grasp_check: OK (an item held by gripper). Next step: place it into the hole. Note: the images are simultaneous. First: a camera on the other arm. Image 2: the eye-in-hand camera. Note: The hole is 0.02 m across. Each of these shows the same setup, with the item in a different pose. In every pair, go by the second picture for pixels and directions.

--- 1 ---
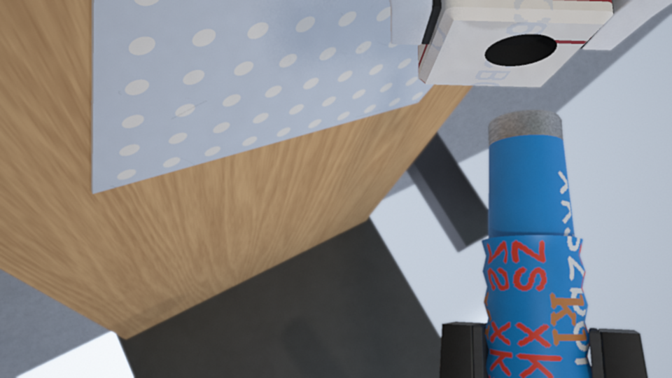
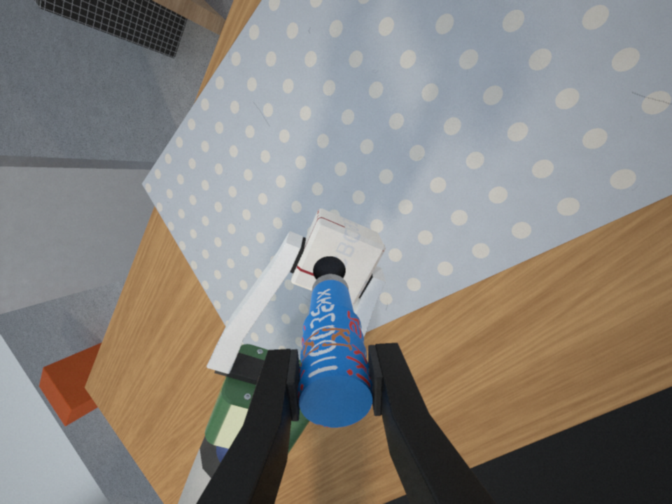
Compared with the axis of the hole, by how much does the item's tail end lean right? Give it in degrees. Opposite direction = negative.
0
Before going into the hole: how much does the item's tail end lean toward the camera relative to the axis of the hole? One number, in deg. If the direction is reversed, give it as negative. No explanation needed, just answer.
0
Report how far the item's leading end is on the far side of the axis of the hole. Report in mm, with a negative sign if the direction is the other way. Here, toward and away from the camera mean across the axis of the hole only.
0.0
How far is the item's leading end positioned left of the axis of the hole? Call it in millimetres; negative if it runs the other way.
0.0
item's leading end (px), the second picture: (330, 289)
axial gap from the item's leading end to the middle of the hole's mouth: 21.7 mm

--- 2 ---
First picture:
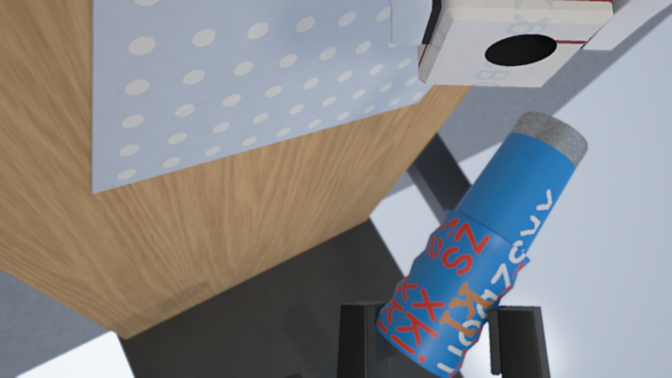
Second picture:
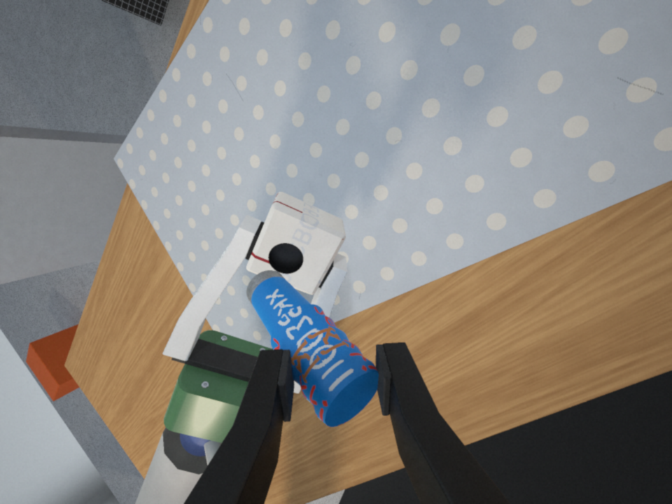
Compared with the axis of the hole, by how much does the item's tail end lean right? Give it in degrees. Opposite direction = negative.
33
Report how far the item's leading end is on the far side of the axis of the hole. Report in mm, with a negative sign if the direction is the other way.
3.8
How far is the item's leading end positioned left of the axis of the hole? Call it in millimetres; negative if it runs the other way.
7.0
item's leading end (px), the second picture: (264, 286)
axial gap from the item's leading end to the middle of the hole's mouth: 26.1 mm

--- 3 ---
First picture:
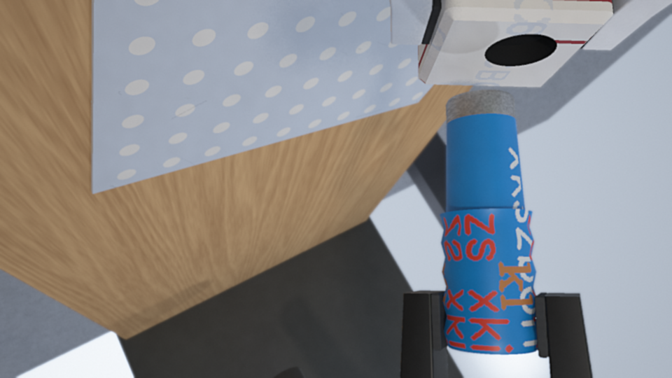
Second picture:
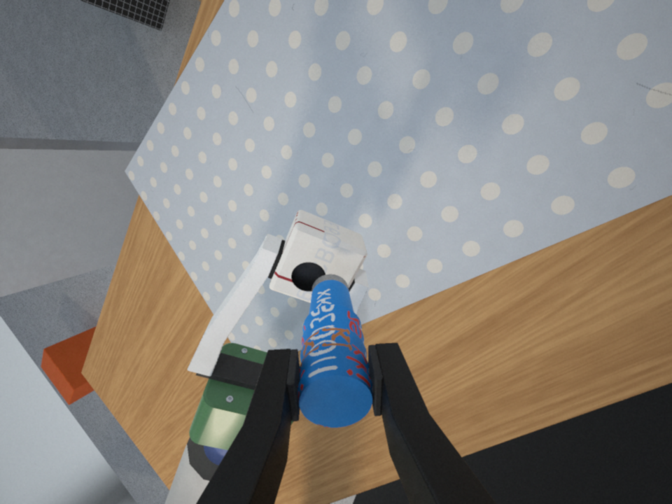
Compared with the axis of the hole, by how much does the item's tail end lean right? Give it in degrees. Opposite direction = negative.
0
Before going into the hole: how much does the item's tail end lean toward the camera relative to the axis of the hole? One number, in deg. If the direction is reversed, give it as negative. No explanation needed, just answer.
4
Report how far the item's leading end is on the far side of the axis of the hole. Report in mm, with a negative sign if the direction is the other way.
-0.7
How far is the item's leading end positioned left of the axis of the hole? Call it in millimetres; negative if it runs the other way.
-12.1
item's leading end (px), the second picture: (330, 289)
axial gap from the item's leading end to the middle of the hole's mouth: 13.5 mm
